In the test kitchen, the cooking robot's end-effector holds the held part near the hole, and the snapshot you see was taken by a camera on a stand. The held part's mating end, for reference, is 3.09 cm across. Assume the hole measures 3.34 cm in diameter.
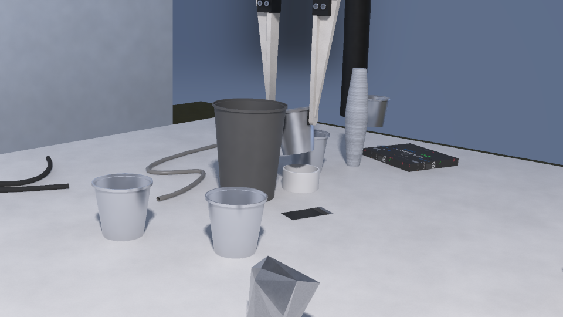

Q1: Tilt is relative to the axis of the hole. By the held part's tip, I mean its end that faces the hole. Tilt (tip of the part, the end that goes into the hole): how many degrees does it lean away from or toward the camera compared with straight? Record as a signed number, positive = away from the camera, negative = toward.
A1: -7°

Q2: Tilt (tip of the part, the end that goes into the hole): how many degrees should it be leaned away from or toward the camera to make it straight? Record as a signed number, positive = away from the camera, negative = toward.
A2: 7°

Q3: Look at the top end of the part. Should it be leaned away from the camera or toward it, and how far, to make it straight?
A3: Toward the camera, 7 degrees

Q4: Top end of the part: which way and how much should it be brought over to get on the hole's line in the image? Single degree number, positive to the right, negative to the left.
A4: 11°

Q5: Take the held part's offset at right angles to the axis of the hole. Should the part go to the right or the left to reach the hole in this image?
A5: The right
